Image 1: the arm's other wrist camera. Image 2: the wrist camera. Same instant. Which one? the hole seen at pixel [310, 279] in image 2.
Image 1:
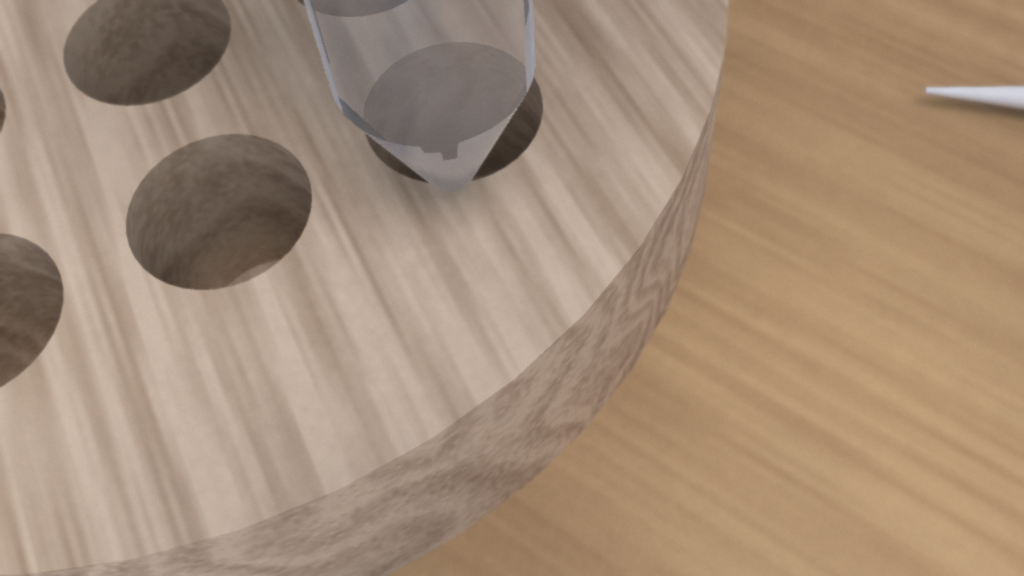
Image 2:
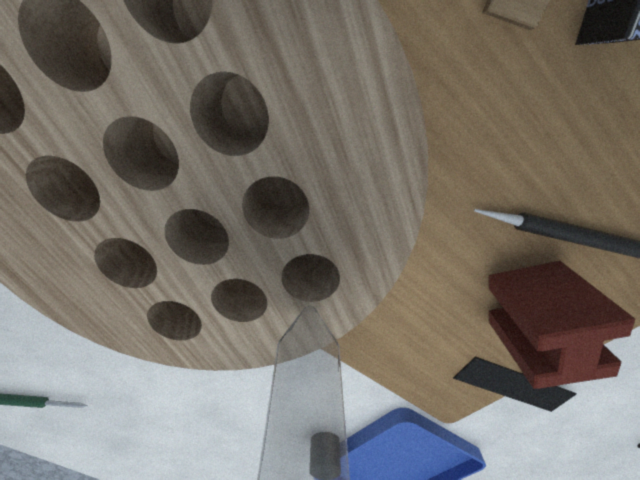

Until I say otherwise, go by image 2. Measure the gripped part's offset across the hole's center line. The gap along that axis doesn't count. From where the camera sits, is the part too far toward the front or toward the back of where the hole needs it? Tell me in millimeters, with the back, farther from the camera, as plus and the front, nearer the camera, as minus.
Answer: +15.0 mm

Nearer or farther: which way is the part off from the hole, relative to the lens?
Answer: Farther
